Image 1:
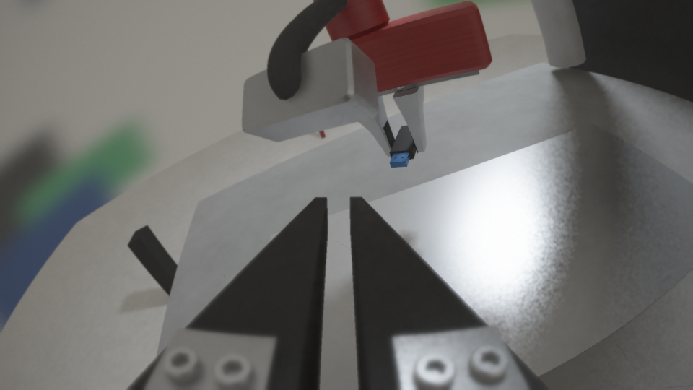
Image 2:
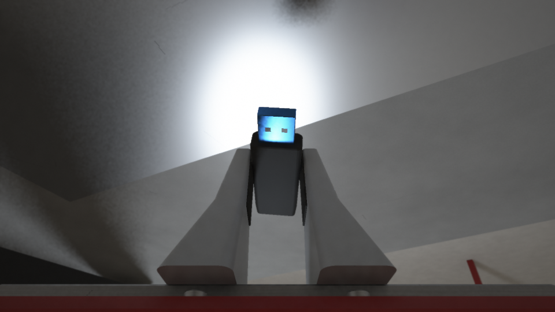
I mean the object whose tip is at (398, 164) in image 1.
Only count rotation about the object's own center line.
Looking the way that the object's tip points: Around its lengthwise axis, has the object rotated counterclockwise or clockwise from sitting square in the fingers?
counterclockwise
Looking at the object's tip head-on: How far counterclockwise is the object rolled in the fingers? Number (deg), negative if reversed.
-5
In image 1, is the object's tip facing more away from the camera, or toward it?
toward
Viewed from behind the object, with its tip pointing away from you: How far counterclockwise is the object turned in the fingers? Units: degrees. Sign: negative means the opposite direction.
5
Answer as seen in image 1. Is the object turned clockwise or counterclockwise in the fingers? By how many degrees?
clockwise, 5°
